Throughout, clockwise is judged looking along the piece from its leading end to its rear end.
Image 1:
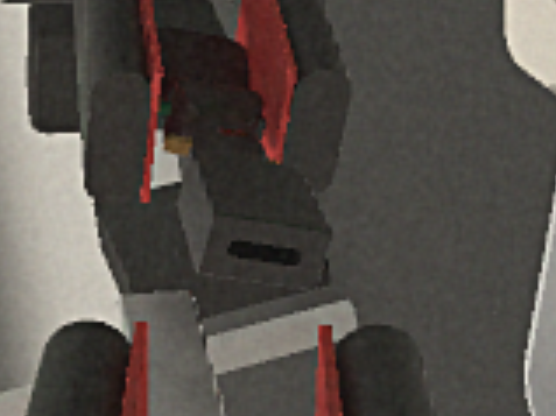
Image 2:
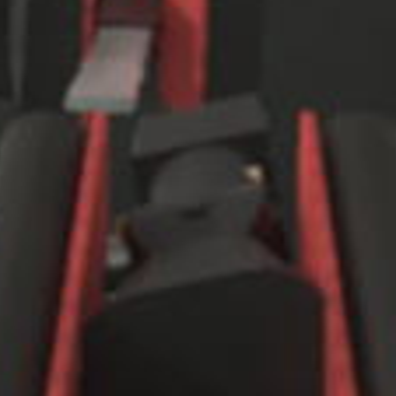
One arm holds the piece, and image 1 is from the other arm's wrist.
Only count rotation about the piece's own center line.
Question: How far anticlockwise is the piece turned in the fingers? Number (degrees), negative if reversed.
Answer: -12
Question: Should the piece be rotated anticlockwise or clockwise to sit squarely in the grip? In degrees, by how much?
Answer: anticlockwise, 12°
